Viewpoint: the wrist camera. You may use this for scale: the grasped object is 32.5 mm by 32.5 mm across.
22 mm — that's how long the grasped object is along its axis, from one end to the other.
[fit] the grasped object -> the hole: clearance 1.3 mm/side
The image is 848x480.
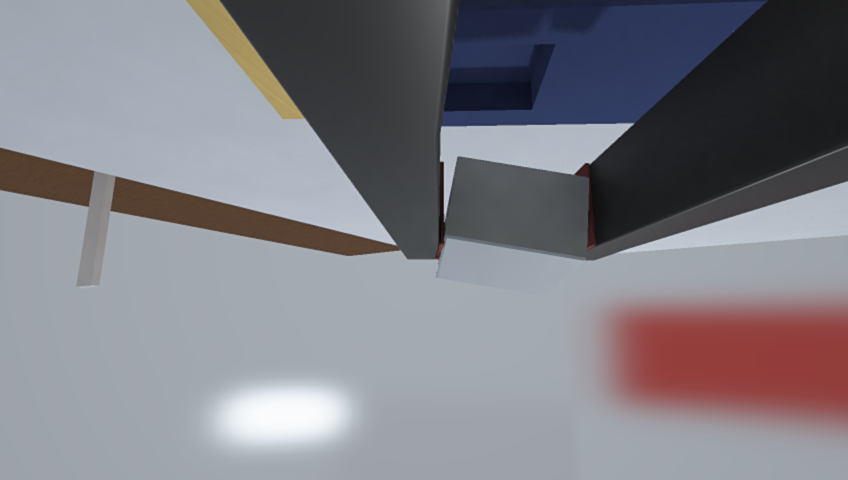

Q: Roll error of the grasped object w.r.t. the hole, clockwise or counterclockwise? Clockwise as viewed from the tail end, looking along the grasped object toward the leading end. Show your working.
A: Across its leading end, its midline runs from (453, 186) to (565, 205)
Matched to the hole, that would run from (453, 189) to (566, 202)
So it's rolled about 5° clockwise
Answer: Clockwise
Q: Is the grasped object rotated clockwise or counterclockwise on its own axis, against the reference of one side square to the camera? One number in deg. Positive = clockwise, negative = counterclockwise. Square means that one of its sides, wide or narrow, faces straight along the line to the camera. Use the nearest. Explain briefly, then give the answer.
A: Across its leading end, its midline runs from (453, 186) to (565, 205)
Square to the camera, that would run from (453, 191) to (567, 200)
So it's rolled about 9° clockwise
Answer: 9
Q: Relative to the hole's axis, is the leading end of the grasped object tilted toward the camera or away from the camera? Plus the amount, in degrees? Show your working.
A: If it were straight, the grasped object would be seen about 74° from end-on
It's seen about 61° from end-on
Its tail end leans 74 - 61 = 13° toward the camera, so its leading end points away from the camera
Answer: 13° away
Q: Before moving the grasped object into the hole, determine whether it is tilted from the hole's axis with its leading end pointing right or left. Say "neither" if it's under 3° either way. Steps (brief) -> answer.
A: Leading end at (509, 195)
20 mm back along its center line: (502, 263)
If it were straight, that would be at (510, 267)
The difference has a component of 9.0 px left
At about 3.82 px/mm, that's 9.0 / 3.82 = 2.4 mm
Its tail end leans asin(2.4 / 20) = 7° that way, so its leading end points right
Answer: Right
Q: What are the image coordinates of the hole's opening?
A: (481, 82)
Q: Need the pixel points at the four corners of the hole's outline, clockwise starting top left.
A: (417, 47), (555, 43), (532, 109), (425, 111)
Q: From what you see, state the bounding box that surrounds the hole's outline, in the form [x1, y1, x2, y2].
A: [417, 43, 555, 111]
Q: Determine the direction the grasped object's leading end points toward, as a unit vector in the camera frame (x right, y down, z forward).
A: [0.16, -0.91, 0.37]
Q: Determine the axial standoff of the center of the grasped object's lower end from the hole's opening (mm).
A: 34.4
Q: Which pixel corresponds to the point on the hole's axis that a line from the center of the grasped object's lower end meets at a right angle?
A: (483, 195)
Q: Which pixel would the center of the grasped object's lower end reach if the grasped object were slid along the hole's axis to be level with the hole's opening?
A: (506, 82)
